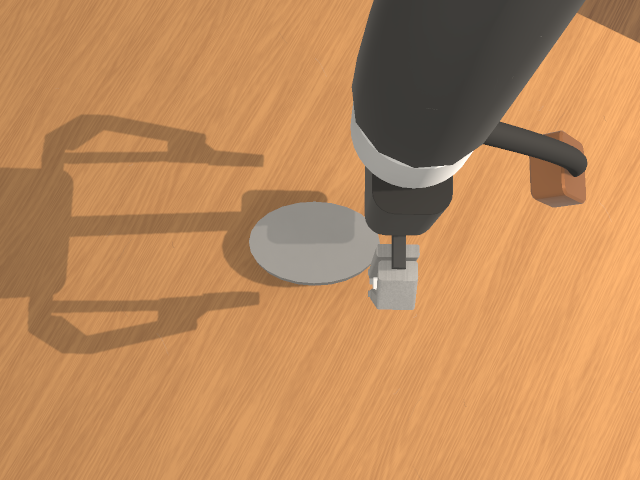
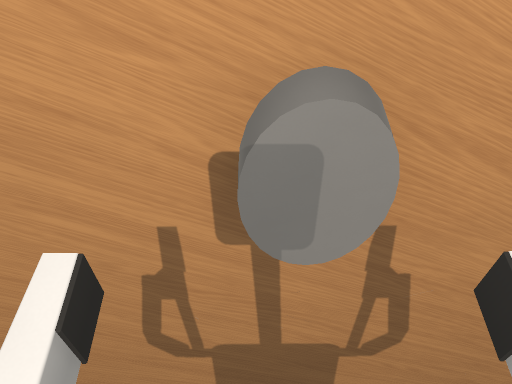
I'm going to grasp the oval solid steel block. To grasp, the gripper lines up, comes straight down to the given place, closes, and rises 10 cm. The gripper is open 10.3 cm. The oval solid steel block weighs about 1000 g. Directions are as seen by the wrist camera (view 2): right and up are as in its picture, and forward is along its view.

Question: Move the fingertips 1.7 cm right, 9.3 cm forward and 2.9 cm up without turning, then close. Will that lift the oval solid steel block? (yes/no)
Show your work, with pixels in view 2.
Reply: Open fingertips: [202, 175] and [419, 174]
Their height above the table: 0.6 cm
Way in: clear.
The fingers overlap it by 1.4 cm from their tips.
Width at the pads: 7.1 cm
Once gripped, the pads press on it head-on.
Weight: about 1000 g
Center of mass: [313, 183], 0.2 cm horizontally from the middle of where it's gripped
The pads can hold that.
Answer: yes

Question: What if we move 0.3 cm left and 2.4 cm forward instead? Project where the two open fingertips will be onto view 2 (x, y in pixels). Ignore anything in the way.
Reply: [114, 259] and [438, 257]

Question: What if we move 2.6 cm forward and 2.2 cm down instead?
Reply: [124, 327] and [445, 326]
